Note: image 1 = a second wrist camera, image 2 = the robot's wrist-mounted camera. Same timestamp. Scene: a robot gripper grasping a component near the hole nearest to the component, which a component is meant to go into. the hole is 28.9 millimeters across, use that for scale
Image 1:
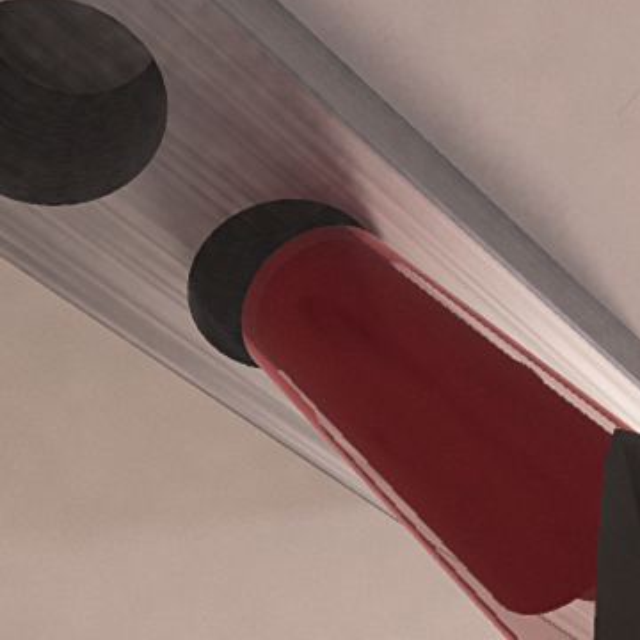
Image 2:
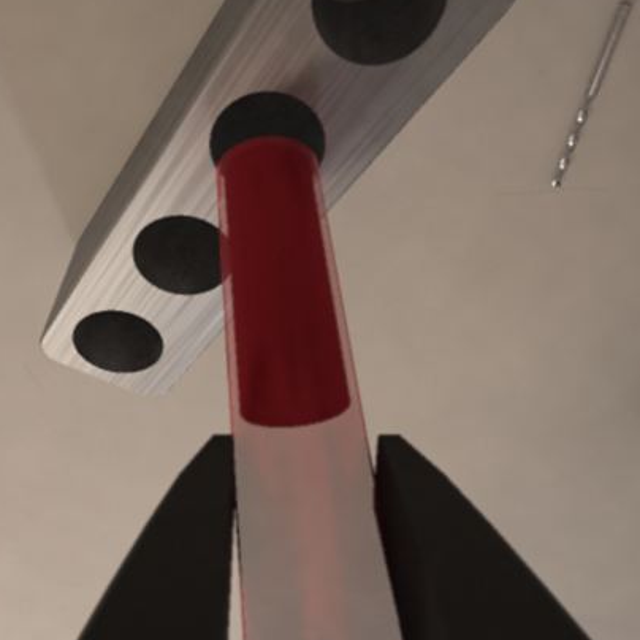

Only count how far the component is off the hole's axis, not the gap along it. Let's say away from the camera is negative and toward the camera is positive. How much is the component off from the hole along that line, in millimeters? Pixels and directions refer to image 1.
-1.7 mm
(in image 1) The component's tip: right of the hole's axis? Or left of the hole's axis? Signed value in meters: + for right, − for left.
0.0040
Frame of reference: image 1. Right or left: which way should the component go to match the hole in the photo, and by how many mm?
Left, 4.0 mm
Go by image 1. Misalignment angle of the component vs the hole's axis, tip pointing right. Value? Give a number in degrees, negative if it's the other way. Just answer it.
-18.5
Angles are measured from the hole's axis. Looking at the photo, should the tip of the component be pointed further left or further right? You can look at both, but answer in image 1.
It should be pointed further right.
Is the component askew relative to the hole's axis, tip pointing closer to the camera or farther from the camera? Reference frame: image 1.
Closer
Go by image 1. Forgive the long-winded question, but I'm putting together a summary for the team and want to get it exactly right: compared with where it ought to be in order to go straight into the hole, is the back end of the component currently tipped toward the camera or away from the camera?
Away
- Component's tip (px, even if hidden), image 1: (320, 302)
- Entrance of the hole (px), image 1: (288, 287)
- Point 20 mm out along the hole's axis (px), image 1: (303, 355)
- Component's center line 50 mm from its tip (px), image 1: (510, 474)
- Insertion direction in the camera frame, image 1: [-0.32, -0.39, 0.86]
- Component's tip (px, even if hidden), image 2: (266, 169)
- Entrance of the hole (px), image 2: (267, 146)
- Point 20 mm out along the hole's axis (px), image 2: (268, 189)
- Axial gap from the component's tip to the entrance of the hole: 0.0038 m
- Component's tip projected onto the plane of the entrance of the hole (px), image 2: (266, 162)
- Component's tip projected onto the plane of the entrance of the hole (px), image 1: (317, 290)
